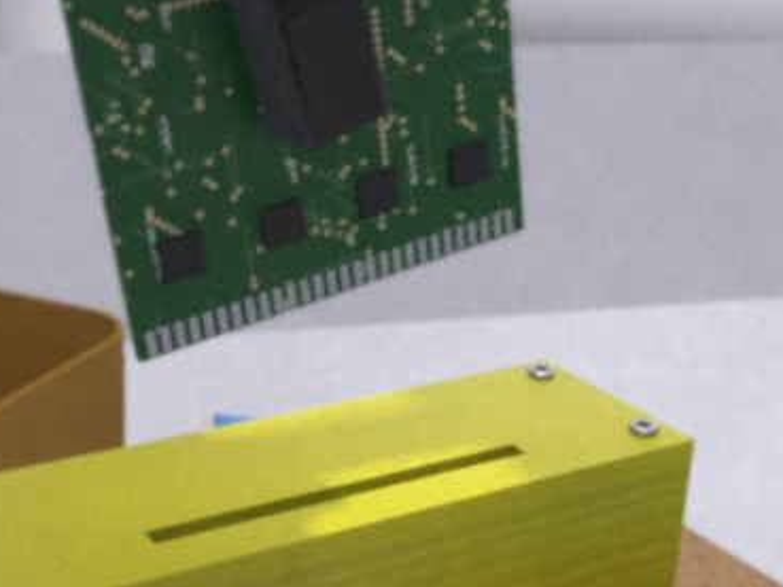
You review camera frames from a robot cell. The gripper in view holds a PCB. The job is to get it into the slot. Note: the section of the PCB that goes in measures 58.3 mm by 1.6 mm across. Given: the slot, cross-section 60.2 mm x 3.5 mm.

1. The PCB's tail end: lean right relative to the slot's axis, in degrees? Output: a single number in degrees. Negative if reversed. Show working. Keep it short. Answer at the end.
Leading end at (338,291)
20 mm back along its center line: (320,154)
If it were straight, that would be at (345,146)
The difference has a component of 24.4 px left
At about 7.75 px/mm, that's 24.4 / 7.75 = 3.1 mm
Its tail end leans asin(3.1 / 20) = 9° that way, so its leading end points right
=> -9
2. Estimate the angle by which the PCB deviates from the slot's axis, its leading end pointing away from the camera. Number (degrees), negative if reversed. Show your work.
If it were straight, the PCB would be seen about 71° from end-on
It's seen about 63° from end-on
Its tail end leans 71 - 63 = 8° toward the camera, so its leading end points away from the camera
=> 8
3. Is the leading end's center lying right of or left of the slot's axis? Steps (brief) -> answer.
Leading end at (338,291), slot at (347,490)
Gap along the axis ≈ 27.6 mm
Pushed straight in, it lands at (330,475)
Its miss has a component of 17.6 px left
Scale that way ≈ 7.16 px/mm
Offset = 17.6 / 7.16 = 2.5 mm
=> Left
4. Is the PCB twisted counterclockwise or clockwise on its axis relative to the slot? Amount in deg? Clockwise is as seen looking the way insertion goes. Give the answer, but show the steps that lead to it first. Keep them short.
Across its leading end, its midline runs from (144,359) to (515,230)
Matched to the slot, that would run from (151,366) to (506,225)
So it's rolled about 5° clockwise
=> Clockwise, 5 degrees
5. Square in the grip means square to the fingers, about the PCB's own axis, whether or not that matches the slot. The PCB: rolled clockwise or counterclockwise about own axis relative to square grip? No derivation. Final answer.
Clockwise
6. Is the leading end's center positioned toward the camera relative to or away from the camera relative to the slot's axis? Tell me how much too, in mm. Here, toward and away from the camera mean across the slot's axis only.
Away, 4.2 mm
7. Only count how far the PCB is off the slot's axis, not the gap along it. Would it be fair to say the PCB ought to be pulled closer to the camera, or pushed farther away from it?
pulled
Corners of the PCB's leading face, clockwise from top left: (142,356), (512,228), (518,232), (146,361)
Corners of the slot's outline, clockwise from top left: (143,532), (512,444), (526,453), (154,544)
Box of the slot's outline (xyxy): [143, 444, 526, 544]
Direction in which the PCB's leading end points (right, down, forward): [0.12, 0.87, 0.48]
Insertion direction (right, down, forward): [-0.04, 0.93, 0.35]
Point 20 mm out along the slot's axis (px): (354,356)
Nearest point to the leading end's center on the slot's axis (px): (356,303)
